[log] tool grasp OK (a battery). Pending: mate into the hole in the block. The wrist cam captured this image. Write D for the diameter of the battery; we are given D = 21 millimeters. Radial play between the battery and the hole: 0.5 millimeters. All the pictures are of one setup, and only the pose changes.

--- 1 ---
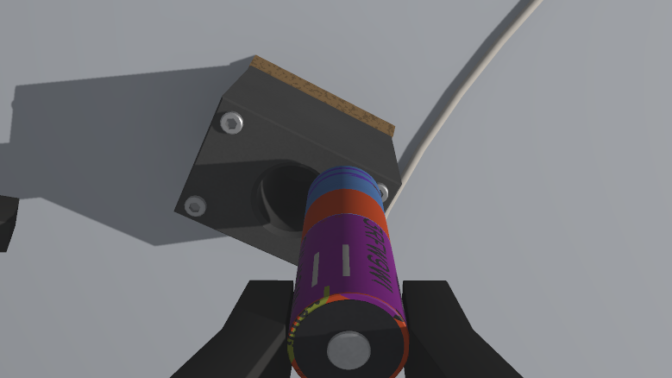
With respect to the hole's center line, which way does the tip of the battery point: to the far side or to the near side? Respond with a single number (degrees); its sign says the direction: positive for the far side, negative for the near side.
2
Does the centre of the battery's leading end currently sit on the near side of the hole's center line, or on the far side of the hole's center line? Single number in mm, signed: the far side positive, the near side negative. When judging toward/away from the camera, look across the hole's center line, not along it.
-7.2
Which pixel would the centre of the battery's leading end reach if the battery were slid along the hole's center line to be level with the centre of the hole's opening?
(344, 186)
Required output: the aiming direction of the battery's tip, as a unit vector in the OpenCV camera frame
[-0.02, -0.39, 0.92]

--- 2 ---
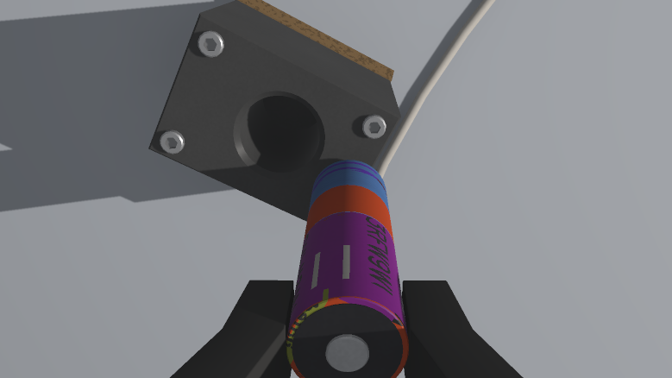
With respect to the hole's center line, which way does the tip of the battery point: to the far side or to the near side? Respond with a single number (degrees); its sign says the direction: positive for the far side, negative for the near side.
0
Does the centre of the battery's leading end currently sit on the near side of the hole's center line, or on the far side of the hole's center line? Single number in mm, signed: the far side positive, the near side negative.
12.1
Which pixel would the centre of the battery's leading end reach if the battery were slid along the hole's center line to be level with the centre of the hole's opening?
(349, 191)
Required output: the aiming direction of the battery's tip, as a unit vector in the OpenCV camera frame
[0.00, -0.42, 0.91]

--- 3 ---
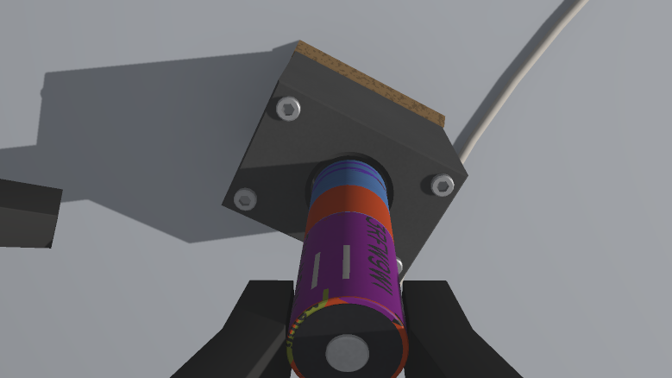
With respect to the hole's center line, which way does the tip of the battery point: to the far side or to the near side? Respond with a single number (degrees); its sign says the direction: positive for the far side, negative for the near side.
0
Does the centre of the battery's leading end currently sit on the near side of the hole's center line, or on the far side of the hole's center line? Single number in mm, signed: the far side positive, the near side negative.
0.0
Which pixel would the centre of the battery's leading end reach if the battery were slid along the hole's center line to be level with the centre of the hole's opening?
(349, 194)
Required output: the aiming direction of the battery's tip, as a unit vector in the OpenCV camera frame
[0.00, -0.42, 0.91]

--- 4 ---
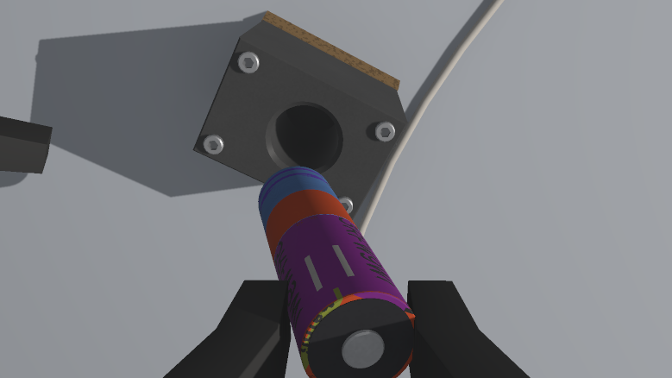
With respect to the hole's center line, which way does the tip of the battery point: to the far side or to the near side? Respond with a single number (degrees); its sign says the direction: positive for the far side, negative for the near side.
5
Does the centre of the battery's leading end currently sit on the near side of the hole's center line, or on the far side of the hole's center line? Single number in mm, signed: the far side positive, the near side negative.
8.4
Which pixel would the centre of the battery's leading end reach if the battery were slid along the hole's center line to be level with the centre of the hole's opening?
(303, 165)
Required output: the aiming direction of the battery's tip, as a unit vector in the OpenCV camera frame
[-0.25, -0.38, 0.89]

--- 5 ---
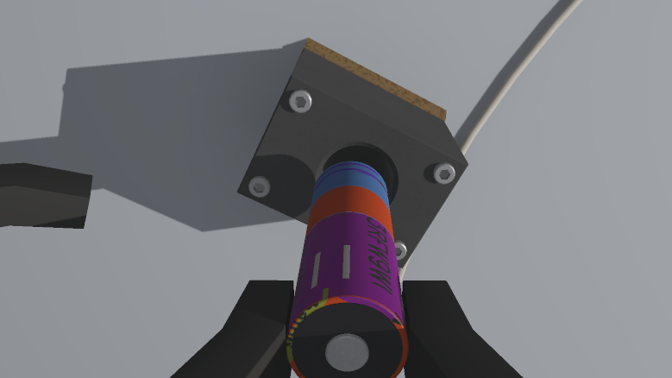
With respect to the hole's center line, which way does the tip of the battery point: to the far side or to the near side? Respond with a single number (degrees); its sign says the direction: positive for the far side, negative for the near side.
0
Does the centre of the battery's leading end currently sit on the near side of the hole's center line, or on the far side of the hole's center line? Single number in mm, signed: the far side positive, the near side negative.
-0.3
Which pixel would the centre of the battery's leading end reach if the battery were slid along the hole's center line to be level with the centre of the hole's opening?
(350, 181)
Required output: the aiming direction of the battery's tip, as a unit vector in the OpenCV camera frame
[0.01, -0.41, 0.91]

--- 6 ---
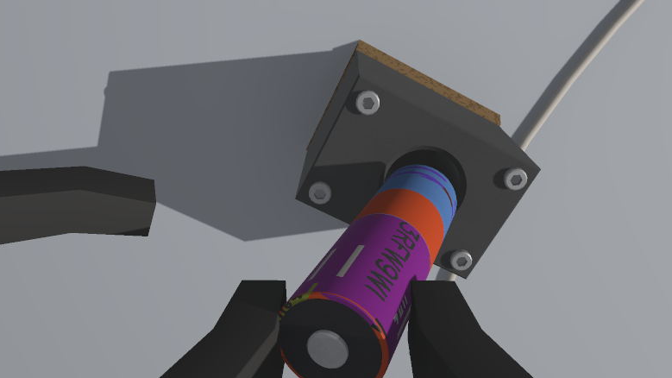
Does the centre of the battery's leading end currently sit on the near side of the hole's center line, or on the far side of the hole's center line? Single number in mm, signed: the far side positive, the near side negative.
0.8
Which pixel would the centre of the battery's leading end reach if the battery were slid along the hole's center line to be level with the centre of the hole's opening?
(417, 192)
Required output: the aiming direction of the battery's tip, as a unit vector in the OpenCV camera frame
[0.33, -0.39, 0.86]

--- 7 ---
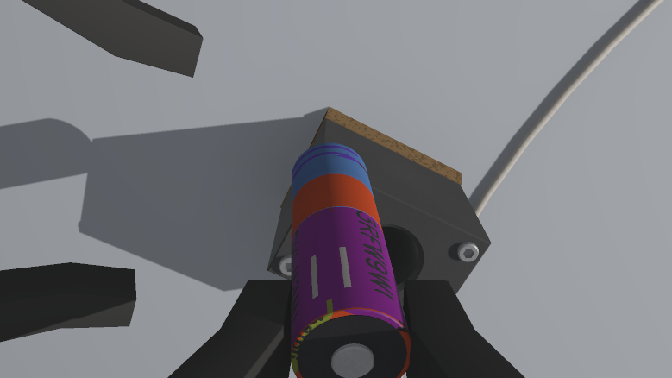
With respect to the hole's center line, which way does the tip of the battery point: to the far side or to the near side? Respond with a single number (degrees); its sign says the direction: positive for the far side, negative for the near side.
-6
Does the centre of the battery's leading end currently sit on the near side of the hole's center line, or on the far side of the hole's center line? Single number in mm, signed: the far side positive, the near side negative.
-31.5
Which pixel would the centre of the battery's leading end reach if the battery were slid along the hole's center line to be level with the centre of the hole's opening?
(329, 168)
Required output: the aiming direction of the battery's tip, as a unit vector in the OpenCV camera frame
[-0.09, -0.50, 0.86]

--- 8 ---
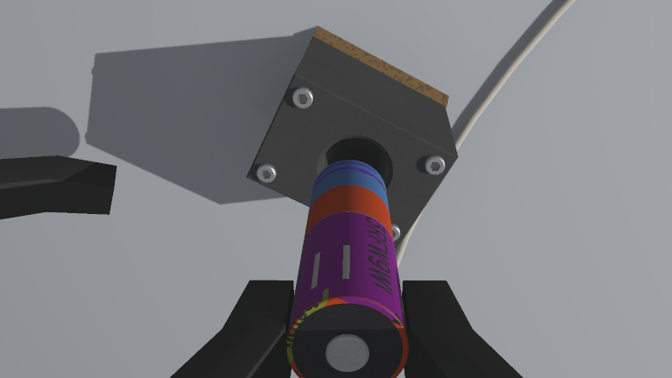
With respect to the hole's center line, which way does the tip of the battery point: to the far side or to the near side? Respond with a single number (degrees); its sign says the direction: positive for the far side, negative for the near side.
6
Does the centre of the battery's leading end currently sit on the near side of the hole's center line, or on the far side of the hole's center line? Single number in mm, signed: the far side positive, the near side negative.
-5.3
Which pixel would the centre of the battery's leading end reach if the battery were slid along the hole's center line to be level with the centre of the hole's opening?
(354, 155)
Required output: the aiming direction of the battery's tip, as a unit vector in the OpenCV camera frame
[0.00, -0.42, 0.91]
